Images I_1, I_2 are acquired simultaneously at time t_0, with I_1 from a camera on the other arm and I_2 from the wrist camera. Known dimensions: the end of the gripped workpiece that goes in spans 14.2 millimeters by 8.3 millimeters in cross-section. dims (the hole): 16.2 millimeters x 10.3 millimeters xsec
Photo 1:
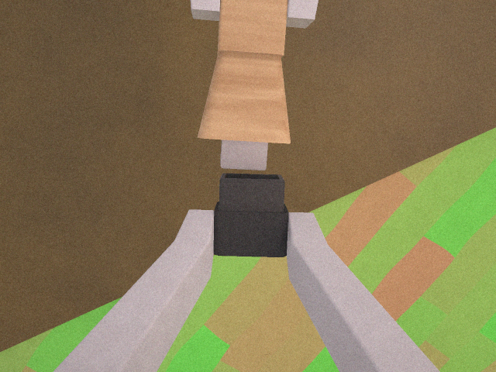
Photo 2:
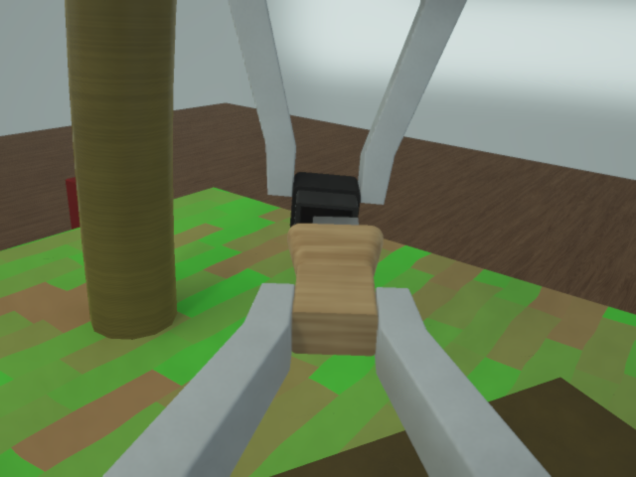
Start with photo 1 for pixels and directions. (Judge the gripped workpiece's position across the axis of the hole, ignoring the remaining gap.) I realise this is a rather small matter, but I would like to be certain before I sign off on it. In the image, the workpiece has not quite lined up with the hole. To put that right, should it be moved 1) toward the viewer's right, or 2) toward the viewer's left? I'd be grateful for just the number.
1
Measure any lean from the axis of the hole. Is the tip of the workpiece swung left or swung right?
It's swung left.
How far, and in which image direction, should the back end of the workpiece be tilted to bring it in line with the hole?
2° to the left
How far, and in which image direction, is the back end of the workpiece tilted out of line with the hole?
2° to the right
